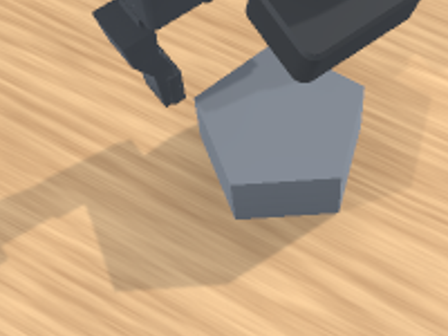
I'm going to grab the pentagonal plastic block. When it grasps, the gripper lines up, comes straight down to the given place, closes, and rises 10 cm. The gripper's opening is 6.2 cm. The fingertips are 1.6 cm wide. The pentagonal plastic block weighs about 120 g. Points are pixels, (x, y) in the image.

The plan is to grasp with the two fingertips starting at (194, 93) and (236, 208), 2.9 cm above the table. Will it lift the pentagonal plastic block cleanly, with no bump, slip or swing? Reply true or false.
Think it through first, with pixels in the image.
Way in: clear.
The fingers overlap it by 0.6 cm from their tips.
Width at the pads: 5.2 cm
Once gripped, the pads press on it about 20° from head-on.
Weight: about 120 g
Center of mass: (281, 135), 3.0 cm horizontally from the middle of where it's gripped
The pads can hold that.
Answer: true
